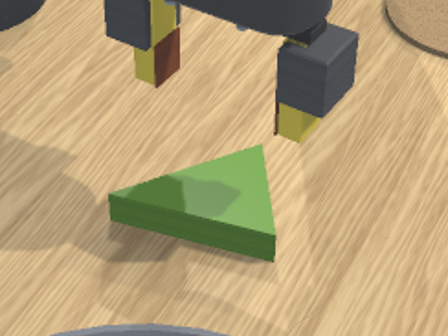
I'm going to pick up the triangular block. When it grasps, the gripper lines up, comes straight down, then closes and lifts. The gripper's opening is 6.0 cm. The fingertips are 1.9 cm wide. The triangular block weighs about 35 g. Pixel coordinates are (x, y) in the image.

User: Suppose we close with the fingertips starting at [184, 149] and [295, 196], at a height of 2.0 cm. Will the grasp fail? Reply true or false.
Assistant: true
